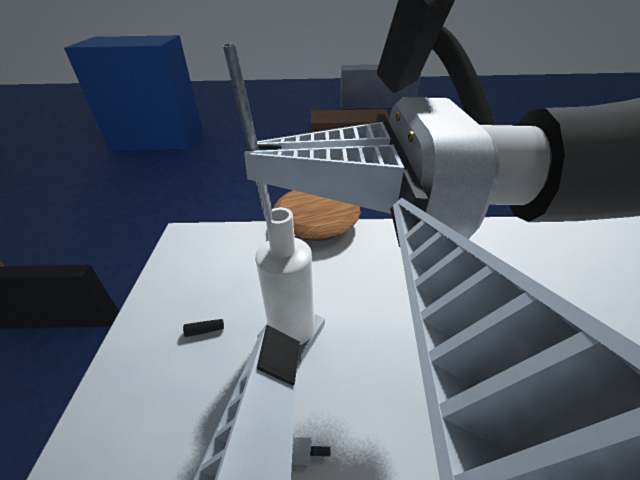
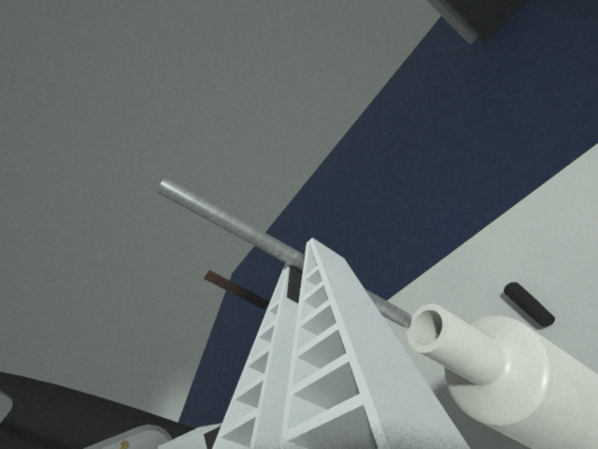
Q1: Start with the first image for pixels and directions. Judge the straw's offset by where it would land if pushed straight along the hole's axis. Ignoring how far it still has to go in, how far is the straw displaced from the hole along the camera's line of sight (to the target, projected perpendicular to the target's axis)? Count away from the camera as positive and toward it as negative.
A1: -5.1 mm
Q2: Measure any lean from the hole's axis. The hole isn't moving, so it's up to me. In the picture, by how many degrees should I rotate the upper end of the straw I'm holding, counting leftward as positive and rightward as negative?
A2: -4°
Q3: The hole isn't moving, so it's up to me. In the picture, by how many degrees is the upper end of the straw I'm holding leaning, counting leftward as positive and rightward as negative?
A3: 4°
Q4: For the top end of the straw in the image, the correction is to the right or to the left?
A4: right
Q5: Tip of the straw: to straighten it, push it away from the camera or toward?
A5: Toward
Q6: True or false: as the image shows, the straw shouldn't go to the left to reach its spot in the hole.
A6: True
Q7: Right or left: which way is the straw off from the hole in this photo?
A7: It's off to the left.
